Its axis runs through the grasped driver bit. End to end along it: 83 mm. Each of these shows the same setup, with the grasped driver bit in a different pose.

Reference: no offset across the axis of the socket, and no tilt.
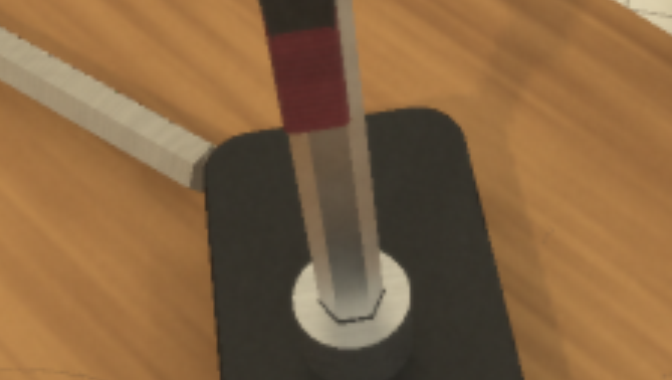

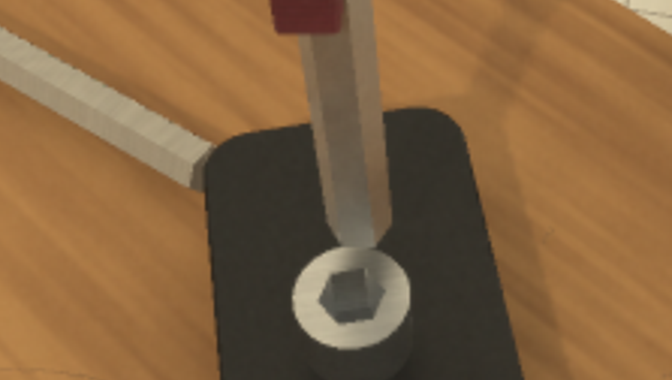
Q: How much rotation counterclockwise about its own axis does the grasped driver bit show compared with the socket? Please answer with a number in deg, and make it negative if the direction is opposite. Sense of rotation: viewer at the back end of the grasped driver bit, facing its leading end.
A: -11
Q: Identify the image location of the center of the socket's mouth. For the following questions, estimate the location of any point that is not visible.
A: x=351, y=295
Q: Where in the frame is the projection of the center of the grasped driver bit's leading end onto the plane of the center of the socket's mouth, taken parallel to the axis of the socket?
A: x=363, y=247
